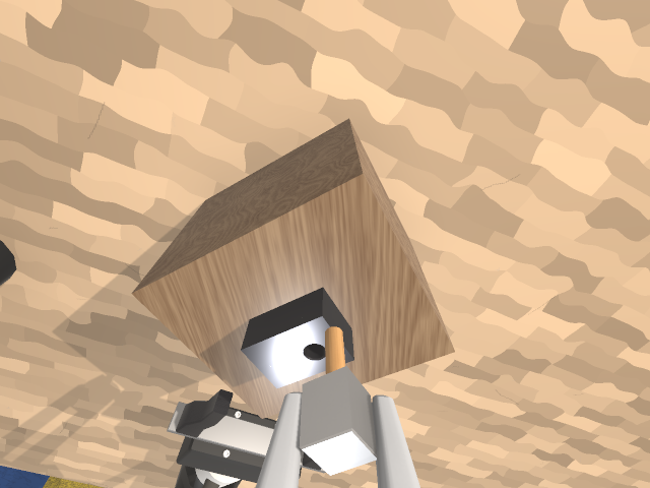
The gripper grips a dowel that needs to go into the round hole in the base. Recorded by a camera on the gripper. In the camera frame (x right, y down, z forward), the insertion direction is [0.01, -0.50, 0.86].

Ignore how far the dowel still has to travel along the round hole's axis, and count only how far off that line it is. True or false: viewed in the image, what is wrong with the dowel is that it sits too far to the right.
True
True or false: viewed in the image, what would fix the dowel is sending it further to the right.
False
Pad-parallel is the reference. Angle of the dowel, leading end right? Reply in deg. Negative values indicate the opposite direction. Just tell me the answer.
-3
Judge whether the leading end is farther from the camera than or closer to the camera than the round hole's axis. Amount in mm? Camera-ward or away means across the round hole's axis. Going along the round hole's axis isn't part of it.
closer, 12.9 mm
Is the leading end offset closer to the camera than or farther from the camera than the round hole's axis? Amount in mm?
closer, 12.9 mm
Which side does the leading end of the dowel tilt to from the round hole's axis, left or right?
left
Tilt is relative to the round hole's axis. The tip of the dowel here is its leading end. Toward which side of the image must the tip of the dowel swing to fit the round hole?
Right
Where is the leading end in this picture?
(333, 332)
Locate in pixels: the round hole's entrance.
(314, 352)
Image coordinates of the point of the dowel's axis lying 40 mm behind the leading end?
(338, 424)
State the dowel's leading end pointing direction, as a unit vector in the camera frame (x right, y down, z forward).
[-0.02, -0.49, 0.87]
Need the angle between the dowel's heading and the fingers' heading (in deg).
3°
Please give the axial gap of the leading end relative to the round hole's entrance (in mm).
1.3 mm
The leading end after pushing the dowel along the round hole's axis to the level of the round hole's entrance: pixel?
(333, 330)
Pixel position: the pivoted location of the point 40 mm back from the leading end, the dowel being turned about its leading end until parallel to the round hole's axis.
(334, 425)
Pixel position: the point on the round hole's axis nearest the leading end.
(314, 354)
